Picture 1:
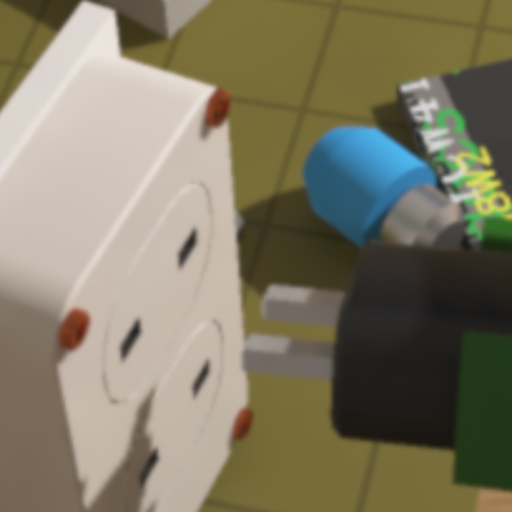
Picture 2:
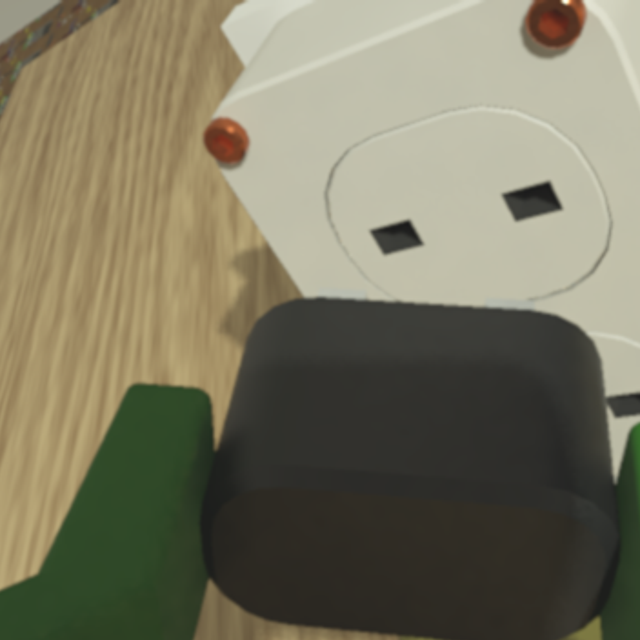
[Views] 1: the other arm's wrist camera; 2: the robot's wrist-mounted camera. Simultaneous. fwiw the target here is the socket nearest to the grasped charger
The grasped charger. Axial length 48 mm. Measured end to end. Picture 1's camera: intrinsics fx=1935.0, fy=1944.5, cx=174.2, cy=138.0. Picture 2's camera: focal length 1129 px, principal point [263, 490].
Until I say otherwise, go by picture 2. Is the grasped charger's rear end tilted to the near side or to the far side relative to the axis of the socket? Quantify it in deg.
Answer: 12° to the near side
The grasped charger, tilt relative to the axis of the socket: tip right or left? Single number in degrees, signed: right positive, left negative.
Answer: -11
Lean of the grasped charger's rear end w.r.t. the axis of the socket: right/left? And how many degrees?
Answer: 11° right
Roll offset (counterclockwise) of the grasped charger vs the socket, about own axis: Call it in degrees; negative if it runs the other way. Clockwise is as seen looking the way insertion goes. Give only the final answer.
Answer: -30
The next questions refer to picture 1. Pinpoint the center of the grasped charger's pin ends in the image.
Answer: [254, 326]
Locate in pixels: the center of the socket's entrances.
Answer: [159, 293]
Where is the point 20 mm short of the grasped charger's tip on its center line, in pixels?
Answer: [370, 338]
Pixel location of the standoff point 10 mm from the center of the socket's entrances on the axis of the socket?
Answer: [210, 311]
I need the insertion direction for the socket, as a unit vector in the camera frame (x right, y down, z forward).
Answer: [-0.89, -0.29, 0.35]
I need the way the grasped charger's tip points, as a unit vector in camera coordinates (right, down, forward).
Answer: [-0.98, -0.08, 0.19]
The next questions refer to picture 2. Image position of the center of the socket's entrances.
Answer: [461, 220]
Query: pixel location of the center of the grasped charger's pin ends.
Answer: [424, 304]
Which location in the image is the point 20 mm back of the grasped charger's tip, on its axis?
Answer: [416, 398]
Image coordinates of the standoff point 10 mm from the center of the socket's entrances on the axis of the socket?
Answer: [441, 265]
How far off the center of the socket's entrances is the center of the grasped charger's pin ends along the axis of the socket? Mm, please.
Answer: 18 mm
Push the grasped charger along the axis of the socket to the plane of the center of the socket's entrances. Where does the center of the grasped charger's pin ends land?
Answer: [461, 219]
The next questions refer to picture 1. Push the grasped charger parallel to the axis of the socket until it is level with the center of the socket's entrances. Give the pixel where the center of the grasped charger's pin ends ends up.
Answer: [160, 292]
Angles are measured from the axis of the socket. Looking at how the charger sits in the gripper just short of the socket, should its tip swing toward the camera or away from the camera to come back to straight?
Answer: Its tip should swing 8° away from the camera.
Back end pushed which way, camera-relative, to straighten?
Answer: Toward the camera.
